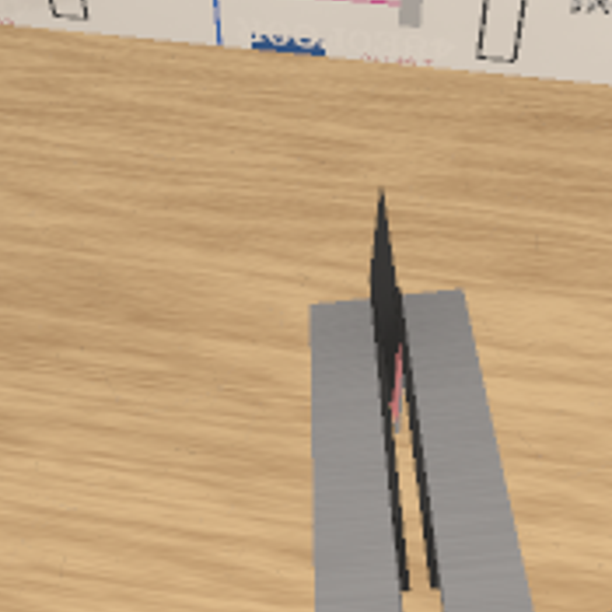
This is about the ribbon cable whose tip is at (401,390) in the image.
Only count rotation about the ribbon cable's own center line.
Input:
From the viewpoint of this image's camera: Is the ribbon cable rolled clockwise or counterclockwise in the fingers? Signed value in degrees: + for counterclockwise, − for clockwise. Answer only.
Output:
-12

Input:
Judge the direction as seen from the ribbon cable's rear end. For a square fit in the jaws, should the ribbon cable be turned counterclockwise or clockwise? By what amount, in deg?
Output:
12 degrees counterclockwise
